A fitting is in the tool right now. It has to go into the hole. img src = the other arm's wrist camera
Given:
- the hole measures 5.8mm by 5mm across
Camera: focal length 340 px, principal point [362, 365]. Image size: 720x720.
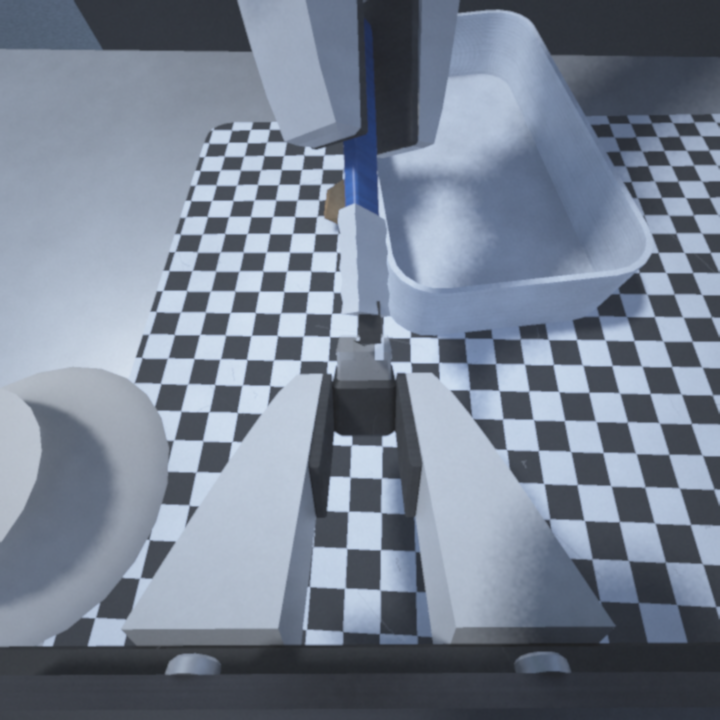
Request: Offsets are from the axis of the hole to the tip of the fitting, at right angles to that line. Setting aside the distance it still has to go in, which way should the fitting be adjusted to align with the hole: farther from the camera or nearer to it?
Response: Farther

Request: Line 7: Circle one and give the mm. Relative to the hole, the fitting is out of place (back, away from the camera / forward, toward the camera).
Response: Forward, toward the camera, 11.9 mm

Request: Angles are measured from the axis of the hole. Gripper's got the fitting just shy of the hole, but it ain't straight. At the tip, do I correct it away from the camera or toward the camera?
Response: Away

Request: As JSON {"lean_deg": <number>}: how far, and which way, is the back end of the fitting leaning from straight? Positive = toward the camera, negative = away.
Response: {"lean_deg": -21}

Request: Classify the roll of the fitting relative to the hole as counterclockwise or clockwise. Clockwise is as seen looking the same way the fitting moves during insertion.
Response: Clockwise

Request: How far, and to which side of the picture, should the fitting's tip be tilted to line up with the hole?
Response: 2° to the left

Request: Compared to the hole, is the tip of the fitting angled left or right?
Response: Right.

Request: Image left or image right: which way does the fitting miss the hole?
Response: Image right

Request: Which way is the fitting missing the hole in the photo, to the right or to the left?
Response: It's missing it to the right.
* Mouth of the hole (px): [363, 342]
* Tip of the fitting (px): [368, 344]
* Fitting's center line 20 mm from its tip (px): [364, 255]
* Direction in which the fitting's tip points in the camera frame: [0.04, 1.00, 0.01]
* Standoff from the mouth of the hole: 3.4 mm
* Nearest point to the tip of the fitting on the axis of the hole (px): [363, 330]
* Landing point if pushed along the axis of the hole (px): [368, 358]
